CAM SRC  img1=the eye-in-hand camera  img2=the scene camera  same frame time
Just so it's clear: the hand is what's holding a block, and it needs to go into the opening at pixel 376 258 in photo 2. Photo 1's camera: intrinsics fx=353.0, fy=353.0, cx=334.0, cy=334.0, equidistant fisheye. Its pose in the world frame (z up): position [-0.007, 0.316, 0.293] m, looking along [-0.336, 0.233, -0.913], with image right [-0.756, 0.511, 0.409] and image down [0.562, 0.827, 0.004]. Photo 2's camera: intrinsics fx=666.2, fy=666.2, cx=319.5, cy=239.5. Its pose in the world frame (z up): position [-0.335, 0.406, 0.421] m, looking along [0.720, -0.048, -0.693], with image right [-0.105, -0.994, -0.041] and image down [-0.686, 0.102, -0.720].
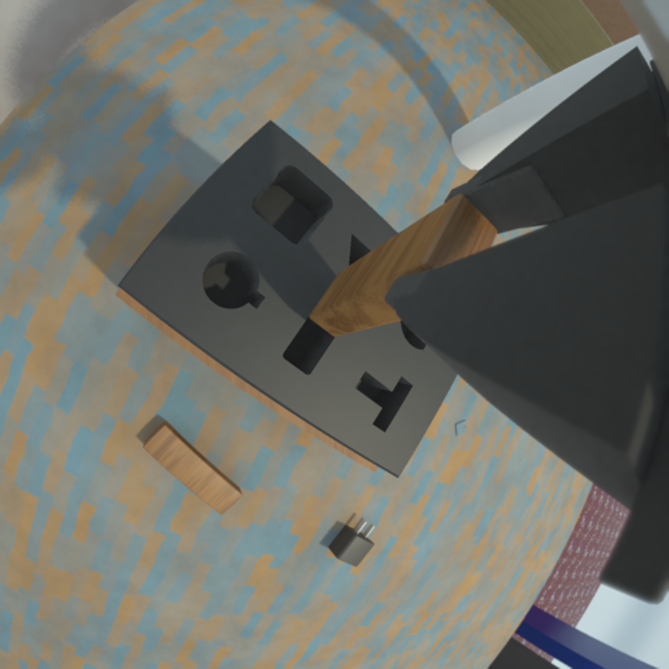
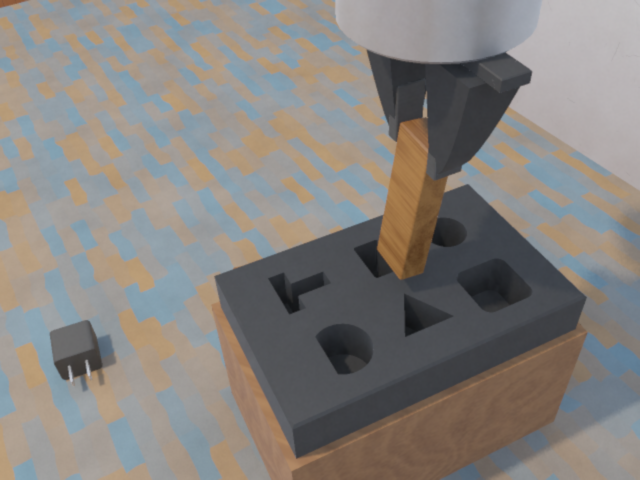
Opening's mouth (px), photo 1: (311,342)
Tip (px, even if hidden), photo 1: (336,304)
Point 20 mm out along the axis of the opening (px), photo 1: (327,343)
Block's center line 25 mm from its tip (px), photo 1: (359,293)
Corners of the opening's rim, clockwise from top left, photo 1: (314,308), (340,329), (308,376), (280,356)
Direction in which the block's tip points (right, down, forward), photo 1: [-0.36, 0.09, 0.93]
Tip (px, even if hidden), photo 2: (399,261)
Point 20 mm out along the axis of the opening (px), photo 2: (377,234)
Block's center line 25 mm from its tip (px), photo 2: (406,229)
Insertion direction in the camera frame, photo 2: [0.04, 0.72, 0.69]
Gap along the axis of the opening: 12.7 mm
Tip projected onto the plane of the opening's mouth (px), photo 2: (398,276)
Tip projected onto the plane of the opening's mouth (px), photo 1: (326,306)
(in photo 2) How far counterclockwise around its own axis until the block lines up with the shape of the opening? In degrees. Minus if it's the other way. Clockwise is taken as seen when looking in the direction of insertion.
0
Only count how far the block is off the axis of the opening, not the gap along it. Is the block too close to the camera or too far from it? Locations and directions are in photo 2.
Too close
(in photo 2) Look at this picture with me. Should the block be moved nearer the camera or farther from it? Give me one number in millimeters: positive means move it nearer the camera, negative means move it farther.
-14.1 mm
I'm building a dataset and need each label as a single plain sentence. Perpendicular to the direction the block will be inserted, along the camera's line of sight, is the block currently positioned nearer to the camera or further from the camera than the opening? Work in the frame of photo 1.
It is positioned further from the camera.
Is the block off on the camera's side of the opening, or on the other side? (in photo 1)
the other side
